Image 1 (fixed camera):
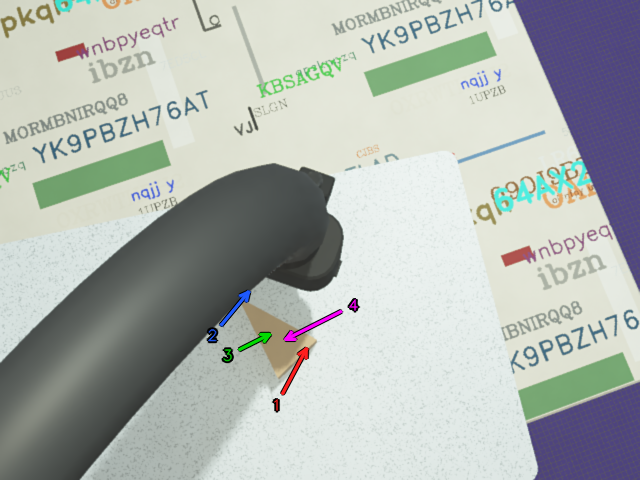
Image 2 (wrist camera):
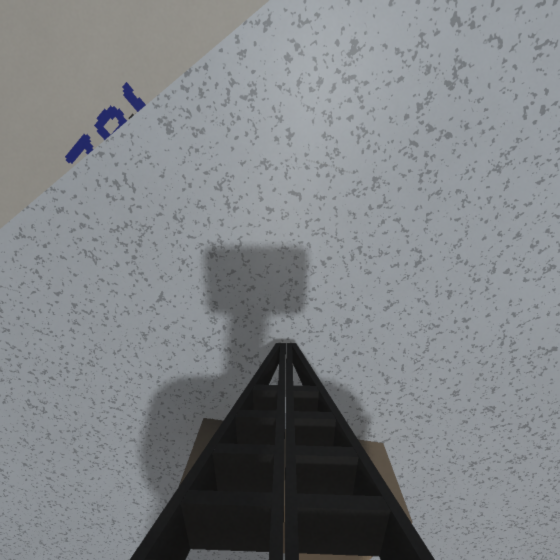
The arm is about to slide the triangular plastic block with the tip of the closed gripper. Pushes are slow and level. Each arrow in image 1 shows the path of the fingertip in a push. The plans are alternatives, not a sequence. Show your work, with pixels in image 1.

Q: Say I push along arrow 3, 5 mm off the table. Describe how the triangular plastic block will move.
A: Center of mass: [277, 339]
Path: [239, 349] to [269, 334]
Looking along the push, its line passes 9 mm left of the center of mass.
Pushing on the left turns it clockwise.
Answer: It slides, and turns clockwise by about 20° (seen from above).

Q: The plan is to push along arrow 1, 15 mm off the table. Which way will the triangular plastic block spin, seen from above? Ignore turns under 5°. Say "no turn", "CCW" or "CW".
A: Center of mass: [277, 339]
Path: [282, 393] to [306, 349]
Looking along the push, its line passes 28 mm right of the center of mass.
Pushing on the right turns it counterclockwise.
Answer: CCW
